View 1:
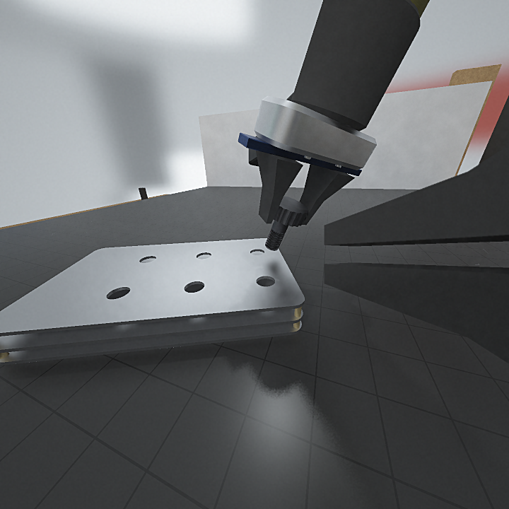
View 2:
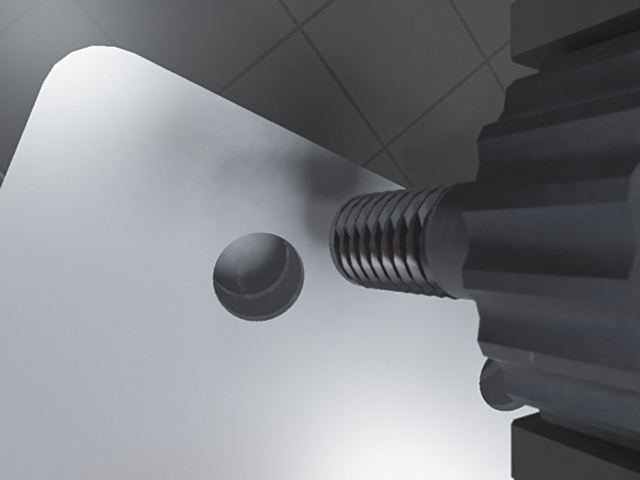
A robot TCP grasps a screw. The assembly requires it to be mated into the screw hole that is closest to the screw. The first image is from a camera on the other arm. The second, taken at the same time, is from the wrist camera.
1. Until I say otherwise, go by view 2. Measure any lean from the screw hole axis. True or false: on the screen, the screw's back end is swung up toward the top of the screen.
True

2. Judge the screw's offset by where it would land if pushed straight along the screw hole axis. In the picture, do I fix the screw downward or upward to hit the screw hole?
Fix it downward in the picture.

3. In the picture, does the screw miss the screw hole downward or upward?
It misses upward in the picture.

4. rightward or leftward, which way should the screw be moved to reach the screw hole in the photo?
leftward

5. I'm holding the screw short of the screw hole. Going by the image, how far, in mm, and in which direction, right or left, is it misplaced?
16.5 mm, right

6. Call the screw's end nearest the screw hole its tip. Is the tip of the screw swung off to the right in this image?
No.

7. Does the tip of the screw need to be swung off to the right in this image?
Yes.
